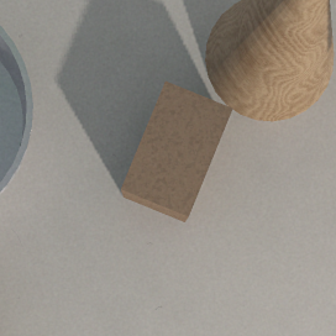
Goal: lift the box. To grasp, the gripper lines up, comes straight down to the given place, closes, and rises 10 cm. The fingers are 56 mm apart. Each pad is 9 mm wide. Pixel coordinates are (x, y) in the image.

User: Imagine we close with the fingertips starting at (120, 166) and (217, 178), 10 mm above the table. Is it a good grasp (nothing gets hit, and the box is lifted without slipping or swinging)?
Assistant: Yes.
